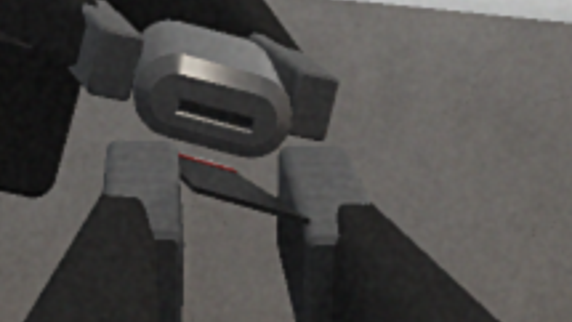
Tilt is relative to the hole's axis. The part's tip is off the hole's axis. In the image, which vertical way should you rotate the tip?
Up
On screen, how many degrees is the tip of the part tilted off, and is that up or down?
11°, down
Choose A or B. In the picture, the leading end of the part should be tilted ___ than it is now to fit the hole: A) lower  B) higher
B
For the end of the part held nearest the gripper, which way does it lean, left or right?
right
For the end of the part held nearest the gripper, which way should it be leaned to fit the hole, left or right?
left
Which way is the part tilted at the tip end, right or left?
Left
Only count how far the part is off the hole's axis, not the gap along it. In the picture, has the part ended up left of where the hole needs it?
Yes
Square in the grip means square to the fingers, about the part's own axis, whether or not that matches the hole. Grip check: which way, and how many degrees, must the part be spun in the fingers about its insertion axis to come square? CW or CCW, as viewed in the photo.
CCW 14°
